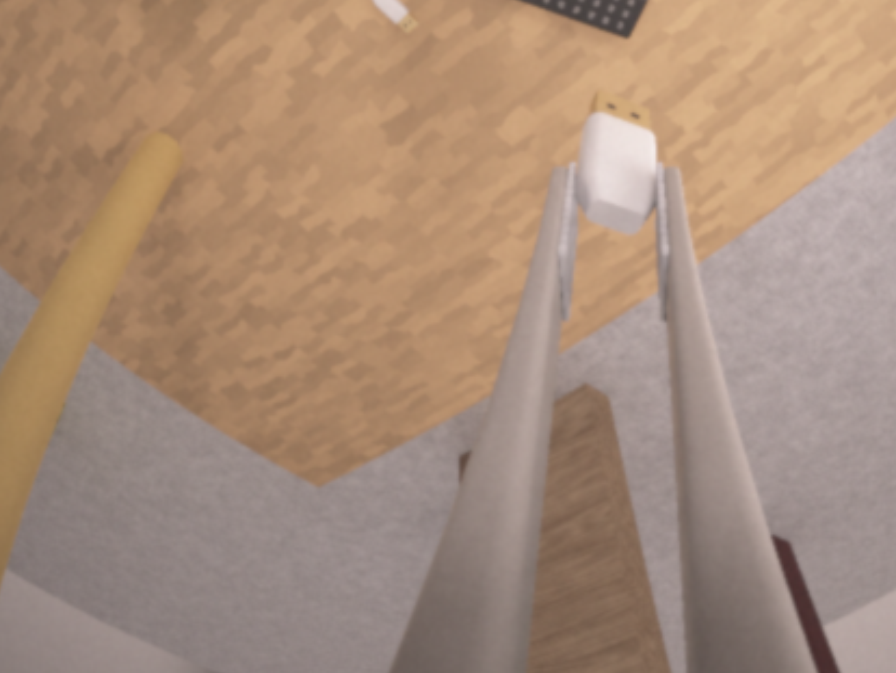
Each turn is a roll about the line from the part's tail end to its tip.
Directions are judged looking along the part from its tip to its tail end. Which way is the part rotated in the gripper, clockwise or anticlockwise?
Anticlockwise

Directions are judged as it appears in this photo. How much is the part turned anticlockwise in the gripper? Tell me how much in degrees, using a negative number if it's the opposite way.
-24
